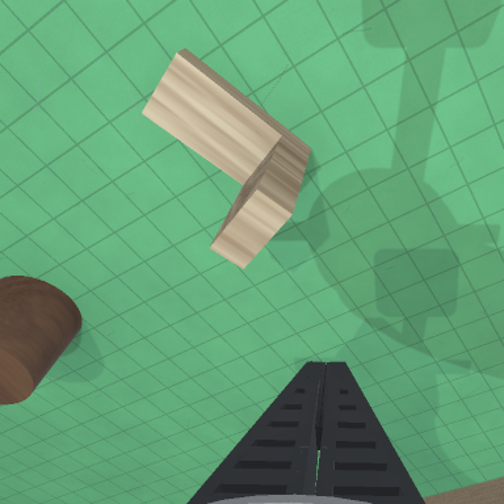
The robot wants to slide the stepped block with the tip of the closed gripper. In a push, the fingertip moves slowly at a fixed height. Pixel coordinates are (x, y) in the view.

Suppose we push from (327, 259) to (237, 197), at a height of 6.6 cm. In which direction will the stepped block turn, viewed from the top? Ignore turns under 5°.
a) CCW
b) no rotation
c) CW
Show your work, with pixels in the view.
In the view, it goes mostly left.
The center of mass is at (247, 165). Projected to the push's height, it's at (226, 203).
The push's line passes above the center of mass.
Pushing left, above the center of mass, turns it counterclockwise.
Answer: a
